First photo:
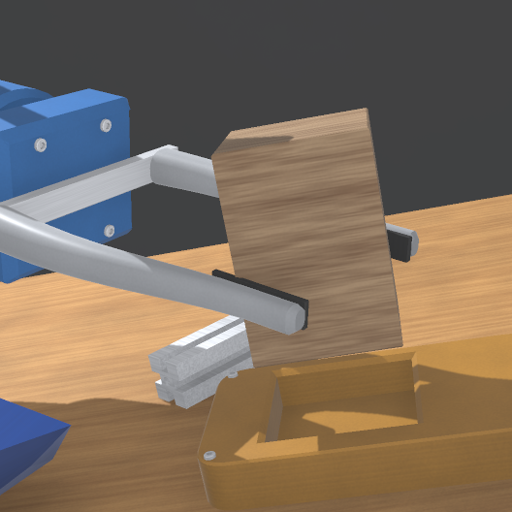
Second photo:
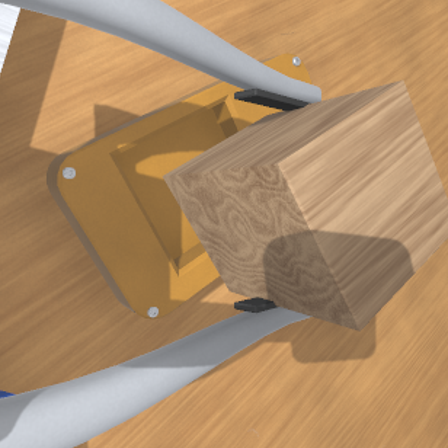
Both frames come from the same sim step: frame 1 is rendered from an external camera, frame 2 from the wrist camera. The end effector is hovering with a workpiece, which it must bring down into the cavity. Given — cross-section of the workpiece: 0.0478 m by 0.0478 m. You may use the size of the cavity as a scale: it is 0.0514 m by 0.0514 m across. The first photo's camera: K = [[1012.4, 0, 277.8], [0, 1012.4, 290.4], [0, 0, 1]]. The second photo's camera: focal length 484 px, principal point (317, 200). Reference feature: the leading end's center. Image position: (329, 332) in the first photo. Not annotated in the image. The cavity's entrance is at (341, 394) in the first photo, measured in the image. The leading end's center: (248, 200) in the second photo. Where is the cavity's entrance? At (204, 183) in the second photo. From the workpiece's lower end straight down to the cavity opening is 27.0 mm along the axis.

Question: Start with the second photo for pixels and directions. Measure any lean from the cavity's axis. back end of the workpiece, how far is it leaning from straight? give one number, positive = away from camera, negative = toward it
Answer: -2.2°
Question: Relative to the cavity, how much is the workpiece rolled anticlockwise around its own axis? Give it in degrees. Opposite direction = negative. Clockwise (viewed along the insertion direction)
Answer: 1.2
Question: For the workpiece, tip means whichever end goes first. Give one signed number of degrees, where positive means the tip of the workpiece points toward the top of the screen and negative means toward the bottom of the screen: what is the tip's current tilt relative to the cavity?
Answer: -3.1
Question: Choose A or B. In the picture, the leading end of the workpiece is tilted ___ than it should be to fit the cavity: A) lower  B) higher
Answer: A
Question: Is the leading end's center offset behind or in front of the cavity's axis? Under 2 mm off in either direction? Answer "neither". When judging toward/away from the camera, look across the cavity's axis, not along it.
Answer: behind
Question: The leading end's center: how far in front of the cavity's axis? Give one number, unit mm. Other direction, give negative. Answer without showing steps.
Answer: -4
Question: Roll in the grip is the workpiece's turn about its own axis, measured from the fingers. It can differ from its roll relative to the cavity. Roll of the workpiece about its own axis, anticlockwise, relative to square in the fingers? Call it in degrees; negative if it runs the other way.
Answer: 31.2
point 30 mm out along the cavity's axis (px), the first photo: (326, 317)
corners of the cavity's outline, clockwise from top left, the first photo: (276, 372), (410, 354), (417, 420), (263, 439)
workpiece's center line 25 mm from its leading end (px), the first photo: (317, 262)
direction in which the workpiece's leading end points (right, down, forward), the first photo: [0.18, 0.94, 0.28]
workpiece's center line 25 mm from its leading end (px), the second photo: (286, 200)
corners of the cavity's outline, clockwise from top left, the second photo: (116, 155), (227, 100), (274, 206), (180, 271)
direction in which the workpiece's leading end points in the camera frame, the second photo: [-0.62, 0.00, 0.78]
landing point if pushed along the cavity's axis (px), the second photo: (213, 197)
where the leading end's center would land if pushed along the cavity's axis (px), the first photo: (342, 403)
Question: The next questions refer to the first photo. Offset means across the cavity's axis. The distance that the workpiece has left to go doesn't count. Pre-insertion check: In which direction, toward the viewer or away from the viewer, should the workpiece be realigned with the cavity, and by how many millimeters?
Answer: Away from the viewer, 7 mm
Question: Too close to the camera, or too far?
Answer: Too close.
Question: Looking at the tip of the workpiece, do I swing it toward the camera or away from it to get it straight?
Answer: Away
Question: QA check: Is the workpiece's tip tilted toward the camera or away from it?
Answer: The tip is tilted 3.8° toward the camera.
